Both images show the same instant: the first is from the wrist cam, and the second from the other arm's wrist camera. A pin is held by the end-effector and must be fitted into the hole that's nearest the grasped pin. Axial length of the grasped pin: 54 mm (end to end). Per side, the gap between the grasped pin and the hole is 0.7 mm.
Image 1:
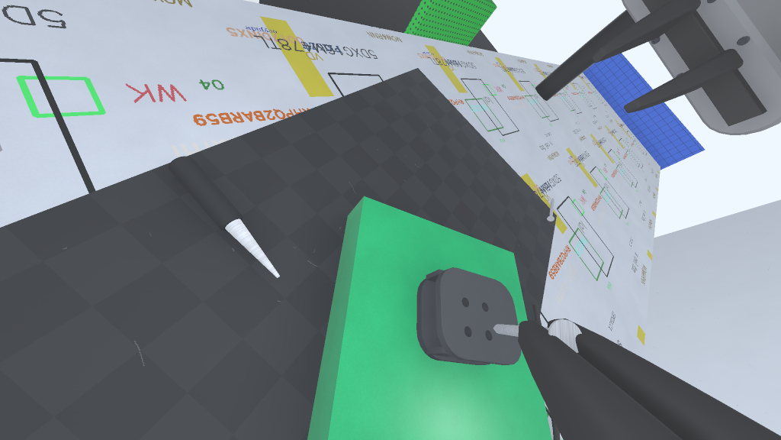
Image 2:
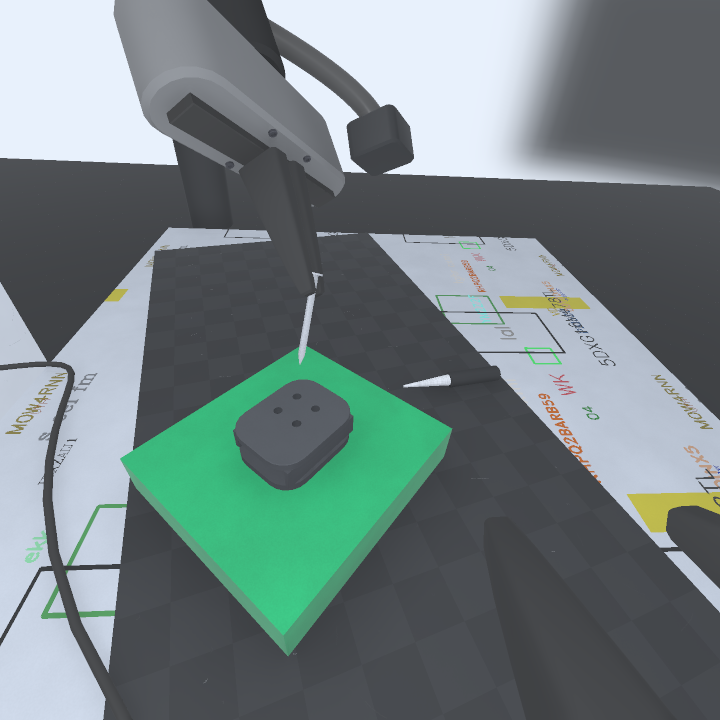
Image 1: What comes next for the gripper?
Tilt the pin's back end 5° up in the image and 31° away from the camera, pivoting on its tip. Move the pin 5.4 mm away from the camera. Then push it straight in.

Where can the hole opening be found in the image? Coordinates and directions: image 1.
(468,331)

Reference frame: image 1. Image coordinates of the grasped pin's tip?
(493,328)

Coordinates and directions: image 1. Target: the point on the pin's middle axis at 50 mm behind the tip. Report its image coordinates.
(558,335)

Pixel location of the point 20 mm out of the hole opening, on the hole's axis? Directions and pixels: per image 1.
(497,327)

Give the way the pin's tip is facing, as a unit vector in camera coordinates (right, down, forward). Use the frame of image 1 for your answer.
[0.01, 0.35, 0.94]

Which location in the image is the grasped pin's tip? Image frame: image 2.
(299,364)

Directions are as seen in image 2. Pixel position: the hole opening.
(297,396)

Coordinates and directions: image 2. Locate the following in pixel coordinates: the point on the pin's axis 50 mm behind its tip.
(314,279)

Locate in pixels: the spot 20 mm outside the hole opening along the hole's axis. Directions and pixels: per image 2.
(295,372)

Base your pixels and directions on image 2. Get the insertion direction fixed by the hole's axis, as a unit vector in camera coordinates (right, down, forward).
[-0.05, 0.77, 0.63]

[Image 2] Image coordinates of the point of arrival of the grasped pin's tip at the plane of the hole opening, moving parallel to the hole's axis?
(301,391)

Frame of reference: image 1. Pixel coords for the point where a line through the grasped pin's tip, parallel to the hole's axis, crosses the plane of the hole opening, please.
(460,333)

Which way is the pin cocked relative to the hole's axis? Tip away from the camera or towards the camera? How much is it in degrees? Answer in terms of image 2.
towards, 29°
